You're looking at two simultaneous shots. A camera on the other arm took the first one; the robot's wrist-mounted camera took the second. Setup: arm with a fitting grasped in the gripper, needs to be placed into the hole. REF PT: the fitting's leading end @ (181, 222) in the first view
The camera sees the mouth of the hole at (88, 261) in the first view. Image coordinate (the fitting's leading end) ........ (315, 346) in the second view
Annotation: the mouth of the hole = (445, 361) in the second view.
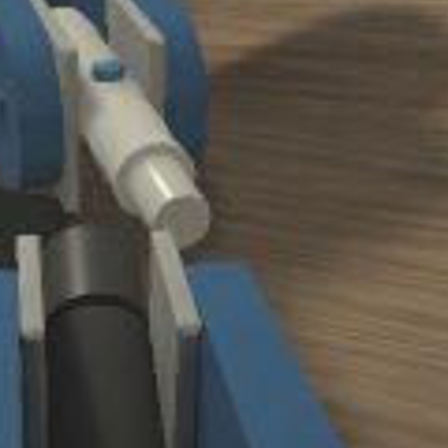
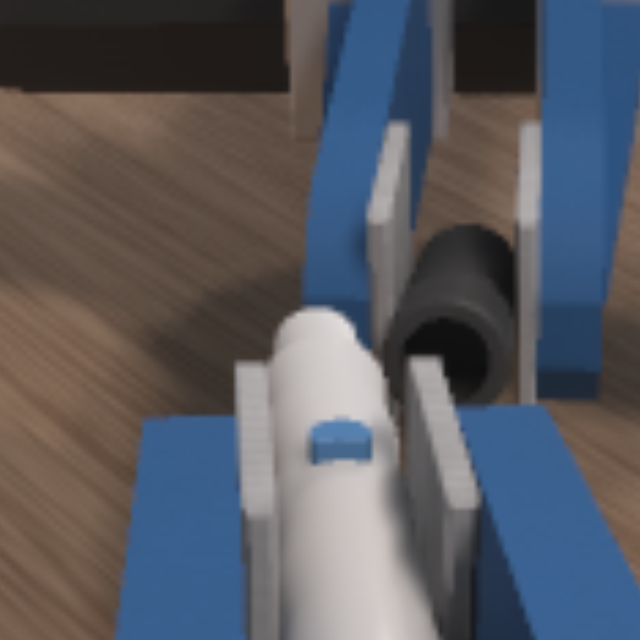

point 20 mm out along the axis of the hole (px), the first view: (76, 132)
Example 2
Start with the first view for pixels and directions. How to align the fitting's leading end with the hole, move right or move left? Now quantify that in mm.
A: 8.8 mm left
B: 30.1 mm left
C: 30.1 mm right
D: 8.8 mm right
A
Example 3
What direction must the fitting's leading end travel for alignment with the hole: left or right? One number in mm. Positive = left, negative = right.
8.8
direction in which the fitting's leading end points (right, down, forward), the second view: [0.00, -0.32, 0.95]
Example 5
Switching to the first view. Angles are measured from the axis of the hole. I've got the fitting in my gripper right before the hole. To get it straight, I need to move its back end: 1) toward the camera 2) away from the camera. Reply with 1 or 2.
1
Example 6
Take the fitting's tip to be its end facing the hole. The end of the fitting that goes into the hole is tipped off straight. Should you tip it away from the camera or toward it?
away
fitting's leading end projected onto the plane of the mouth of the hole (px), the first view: (186, 243)
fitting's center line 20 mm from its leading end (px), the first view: (121, 128)
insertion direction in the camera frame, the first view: [0.01, 0.58, -0.81]
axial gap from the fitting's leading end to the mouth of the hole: 3.0 mm
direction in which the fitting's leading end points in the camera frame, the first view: [0.19, 0.44, -0.88]
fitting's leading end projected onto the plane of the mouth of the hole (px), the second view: (321, 335)
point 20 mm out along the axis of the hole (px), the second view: (422, 445)
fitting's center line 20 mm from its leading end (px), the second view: (334, 476)
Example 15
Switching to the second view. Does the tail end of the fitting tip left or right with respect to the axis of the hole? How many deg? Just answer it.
11° right
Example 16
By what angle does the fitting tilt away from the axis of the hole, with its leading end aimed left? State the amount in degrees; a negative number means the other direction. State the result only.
11
